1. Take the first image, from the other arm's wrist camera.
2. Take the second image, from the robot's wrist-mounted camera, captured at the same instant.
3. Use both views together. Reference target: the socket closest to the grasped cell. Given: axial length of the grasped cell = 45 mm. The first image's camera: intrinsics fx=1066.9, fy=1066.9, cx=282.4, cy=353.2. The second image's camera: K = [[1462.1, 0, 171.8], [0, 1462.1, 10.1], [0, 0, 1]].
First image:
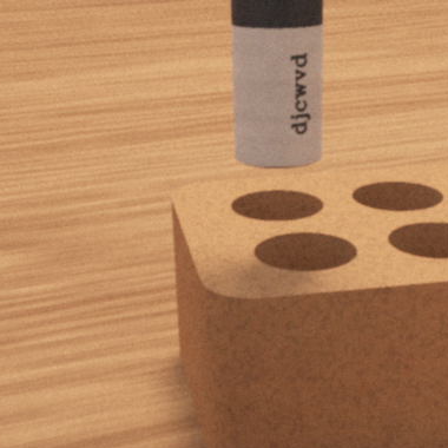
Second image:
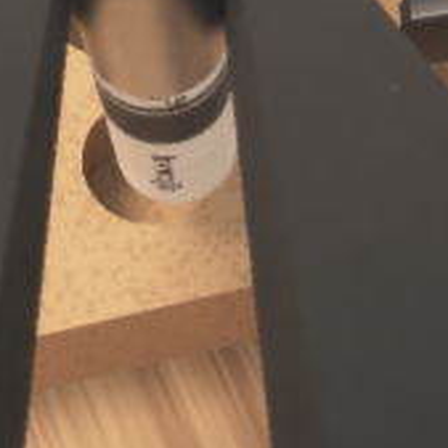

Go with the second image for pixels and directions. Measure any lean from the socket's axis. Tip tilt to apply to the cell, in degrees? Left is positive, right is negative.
+4°
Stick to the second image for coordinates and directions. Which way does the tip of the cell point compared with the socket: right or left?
Right
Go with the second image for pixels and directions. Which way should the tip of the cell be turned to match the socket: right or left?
Left
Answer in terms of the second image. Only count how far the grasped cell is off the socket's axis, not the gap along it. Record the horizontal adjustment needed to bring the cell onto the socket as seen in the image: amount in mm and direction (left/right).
2 mm left
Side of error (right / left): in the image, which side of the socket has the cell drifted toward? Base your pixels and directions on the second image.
Right
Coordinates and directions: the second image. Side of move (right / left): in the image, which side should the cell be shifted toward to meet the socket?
Left
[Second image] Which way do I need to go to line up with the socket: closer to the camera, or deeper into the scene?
Deeper into the scene.
